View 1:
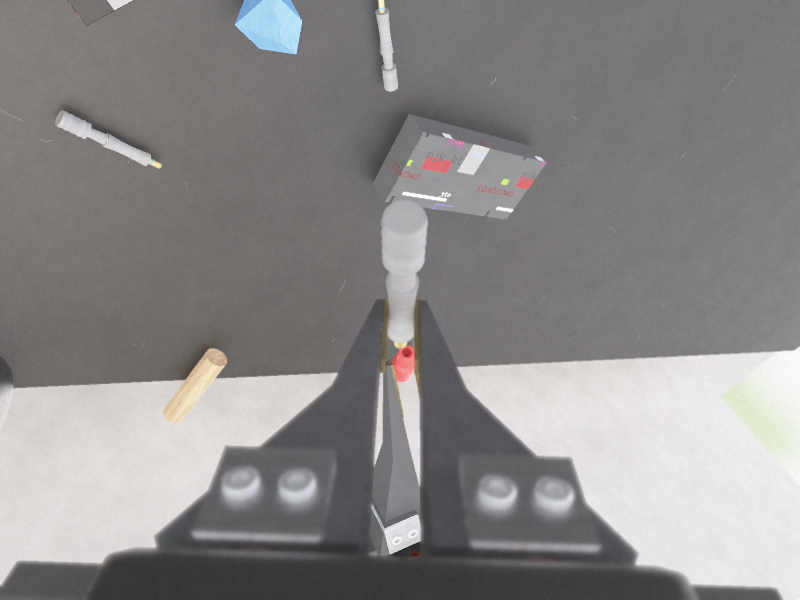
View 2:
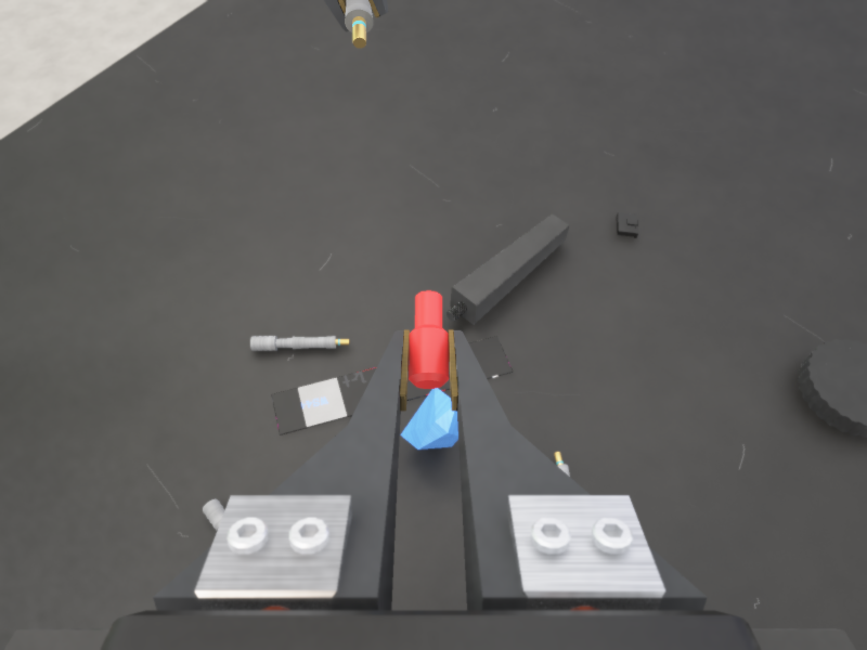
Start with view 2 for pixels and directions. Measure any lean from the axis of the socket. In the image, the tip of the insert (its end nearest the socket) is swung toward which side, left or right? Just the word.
right
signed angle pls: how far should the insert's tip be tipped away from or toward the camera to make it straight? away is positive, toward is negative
+4°
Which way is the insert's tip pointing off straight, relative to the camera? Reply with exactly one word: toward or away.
toward
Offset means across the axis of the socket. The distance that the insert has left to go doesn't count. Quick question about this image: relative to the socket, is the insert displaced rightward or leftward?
It's displaced leftward.
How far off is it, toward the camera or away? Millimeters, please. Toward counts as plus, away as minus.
+18 mm
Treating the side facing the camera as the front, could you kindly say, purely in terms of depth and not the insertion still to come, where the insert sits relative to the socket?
In front of it
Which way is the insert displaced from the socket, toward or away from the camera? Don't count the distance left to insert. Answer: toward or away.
toward
